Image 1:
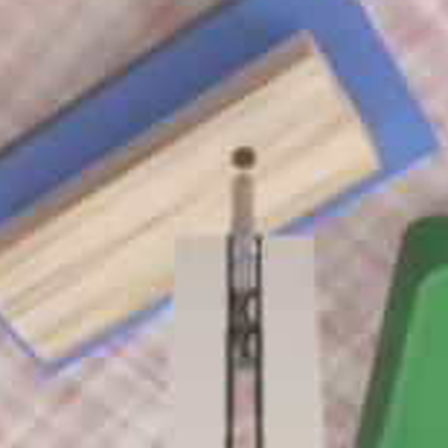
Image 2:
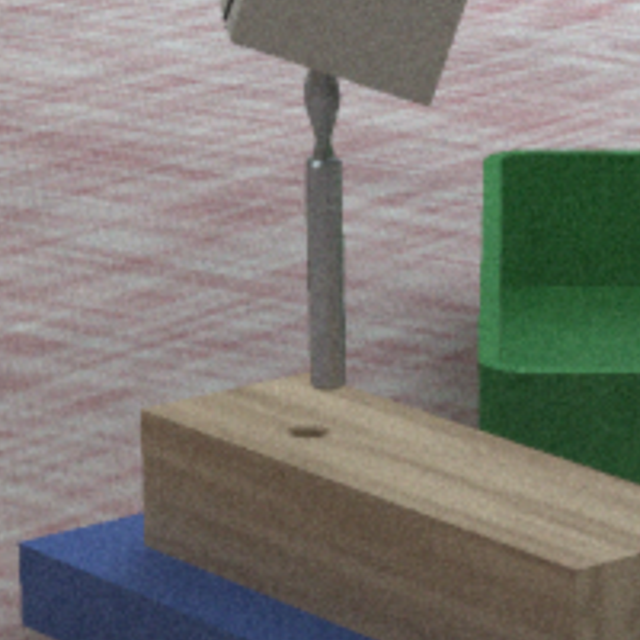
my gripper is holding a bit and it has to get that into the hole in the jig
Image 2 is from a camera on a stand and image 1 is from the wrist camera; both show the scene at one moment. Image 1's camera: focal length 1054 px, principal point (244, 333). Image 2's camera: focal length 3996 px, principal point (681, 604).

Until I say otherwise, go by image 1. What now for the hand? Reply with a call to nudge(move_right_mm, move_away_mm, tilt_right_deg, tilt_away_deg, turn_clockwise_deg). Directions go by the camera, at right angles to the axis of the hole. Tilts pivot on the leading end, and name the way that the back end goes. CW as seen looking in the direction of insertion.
nudge(0.3, -2.2, 1, 0, 0)
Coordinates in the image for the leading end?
(243, 182)
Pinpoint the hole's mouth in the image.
(243, 158)
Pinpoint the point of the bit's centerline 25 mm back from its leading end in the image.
(242, 250)
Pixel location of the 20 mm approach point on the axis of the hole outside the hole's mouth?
(246, 208)
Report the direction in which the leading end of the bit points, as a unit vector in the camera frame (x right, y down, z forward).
[0.00, -0.52, 0.85]
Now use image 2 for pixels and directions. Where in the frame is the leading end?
(328, 386)
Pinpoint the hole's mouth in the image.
(308, 431)
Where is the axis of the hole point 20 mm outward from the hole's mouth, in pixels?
(305, 252)
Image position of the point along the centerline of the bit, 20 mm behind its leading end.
(324, 206)
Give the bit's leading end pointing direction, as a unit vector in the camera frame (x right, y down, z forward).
[-0.01, 0.94, 0.35]
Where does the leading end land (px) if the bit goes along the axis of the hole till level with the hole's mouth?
(329, 431)
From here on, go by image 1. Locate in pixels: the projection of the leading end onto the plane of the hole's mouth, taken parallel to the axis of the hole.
(242, 170)
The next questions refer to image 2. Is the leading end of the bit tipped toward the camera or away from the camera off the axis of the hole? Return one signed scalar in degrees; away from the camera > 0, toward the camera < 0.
1.4
